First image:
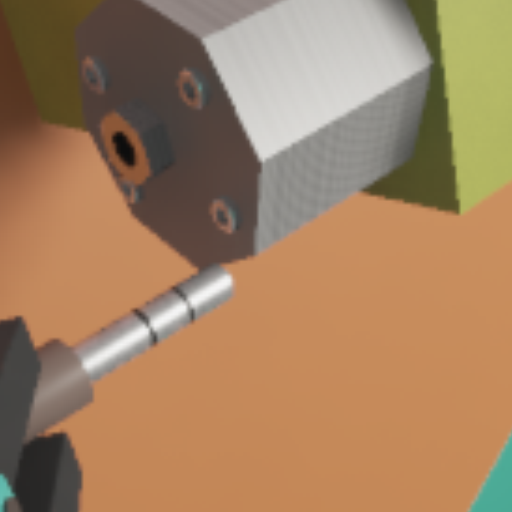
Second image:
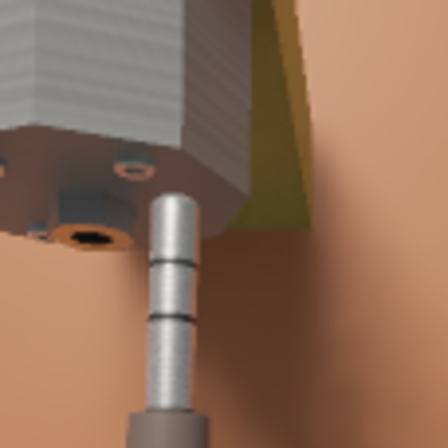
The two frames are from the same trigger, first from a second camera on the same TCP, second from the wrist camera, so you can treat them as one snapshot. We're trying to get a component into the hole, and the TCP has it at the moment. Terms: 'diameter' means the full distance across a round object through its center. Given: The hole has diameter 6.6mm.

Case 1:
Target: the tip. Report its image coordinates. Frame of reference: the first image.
(224, 279)
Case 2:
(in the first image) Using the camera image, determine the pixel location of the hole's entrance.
(124, 149)
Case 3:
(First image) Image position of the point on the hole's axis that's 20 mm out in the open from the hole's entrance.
(26, 200)
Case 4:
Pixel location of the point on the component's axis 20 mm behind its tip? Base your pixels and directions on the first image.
(125, 338)
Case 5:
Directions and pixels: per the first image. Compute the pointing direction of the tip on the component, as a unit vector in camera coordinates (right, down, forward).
[0.75, -0.49, 0.44]
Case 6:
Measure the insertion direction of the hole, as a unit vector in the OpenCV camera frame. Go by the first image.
[0.74, -0.51, 0.43]
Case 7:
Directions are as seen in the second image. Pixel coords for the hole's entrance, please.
(92, 238)
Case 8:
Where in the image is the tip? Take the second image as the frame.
(176, 199)
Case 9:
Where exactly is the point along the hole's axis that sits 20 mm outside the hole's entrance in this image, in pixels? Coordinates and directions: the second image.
(90, 362)
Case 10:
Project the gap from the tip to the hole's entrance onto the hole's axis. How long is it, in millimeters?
2.7 mm
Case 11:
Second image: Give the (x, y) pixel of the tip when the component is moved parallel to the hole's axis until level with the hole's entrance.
(176, 180)
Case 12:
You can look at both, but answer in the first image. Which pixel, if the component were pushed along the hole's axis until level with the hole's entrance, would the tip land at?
(237, 271)
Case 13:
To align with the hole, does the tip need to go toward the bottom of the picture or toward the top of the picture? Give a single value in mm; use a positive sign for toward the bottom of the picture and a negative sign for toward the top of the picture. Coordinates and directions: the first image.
-26.1
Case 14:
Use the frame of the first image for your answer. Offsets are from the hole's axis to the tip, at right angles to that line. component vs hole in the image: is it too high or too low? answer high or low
low
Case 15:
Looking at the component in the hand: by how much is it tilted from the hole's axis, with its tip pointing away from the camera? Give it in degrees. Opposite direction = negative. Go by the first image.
0
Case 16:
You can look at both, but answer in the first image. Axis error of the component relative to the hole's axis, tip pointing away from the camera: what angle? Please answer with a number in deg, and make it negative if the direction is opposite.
0
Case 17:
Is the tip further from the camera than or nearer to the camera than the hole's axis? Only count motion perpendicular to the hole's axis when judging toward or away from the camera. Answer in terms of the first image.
nearer
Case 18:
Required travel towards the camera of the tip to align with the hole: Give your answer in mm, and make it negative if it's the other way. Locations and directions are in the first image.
-13.2
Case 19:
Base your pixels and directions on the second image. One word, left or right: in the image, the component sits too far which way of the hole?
right
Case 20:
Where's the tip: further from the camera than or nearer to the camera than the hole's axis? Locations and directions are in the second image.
nearer
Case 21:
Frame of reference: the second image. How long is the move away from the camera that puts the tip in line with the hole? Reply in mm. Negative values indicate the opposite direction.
26.8
